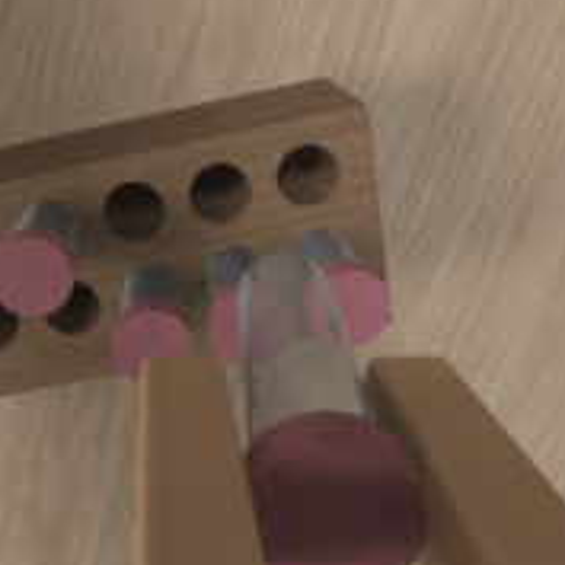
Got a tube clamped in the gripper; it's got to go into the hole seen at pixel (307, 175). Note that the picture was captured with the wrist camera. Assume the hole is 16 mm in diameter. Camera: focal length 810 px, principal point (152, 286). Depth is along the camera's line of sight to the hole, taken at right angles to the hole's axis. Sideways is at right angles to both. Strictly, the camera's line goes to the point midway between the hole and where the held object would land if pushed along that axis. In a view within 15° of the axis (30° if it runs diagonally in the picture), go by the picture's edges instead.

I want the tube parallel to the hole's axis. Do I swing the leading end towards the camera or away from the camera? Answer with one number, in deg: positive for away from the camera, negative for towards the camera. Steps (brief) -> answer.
Leading end at (283, 293)
50 mm back along its center line: (317, 461)
If it were straight, that would be at (350, 462)
The difference has a component of 14.7 px towards the camera
At about 7.61 px/mm, that's 14.7 / 7.61 = 1.9 mm
Its tail end leans asin(1.9 / 50) = 2° that way, so its leading end points away from the camera
Answer: -2

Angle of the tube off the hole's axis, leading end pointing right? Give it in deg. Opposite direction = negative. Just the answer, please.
3
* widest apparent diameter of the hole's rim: 65 px
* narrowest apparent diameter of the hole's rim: 60 px
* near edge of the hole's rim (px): (293, 148)
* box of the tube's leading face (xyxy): [242, 255, 324, 330]
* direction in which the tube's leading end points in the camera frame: [0.07, -0.37, 0.93]
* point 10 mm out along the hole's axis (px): (315, 185)

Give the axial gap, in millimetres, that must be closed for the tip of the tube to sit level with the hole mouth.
Can't tell exactly from this far: roughly 67 to 89 mm. A closer look would settle it.
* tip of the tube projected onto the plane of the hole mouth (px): (240, 185)
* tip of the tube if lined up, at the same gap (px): (384, 279)
